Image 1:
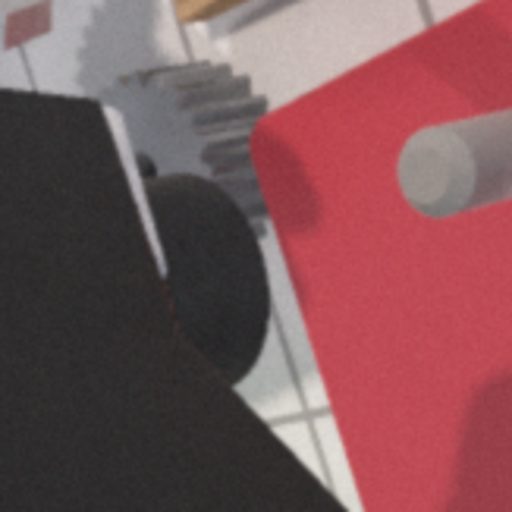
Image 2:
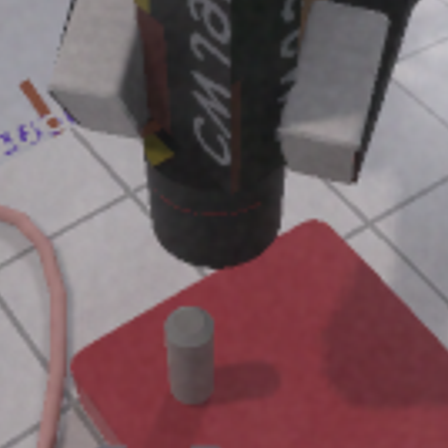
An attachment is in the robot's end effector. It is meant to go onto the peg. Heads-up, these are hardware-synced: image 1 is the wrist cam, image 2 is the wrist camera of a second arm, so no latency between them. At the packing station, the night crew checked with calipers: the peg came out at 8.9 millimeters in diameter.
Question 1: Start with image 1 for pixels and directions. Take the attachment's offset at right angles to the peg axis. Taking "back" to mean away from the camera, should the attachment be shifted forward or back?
forward

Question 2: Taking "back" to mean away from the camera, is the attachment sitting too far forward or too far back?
too far back

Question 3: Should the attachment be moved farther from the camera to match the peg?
No

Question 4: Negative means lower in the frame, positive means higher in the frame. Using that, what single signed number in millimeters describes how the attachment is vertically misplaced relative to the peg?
-4 mm
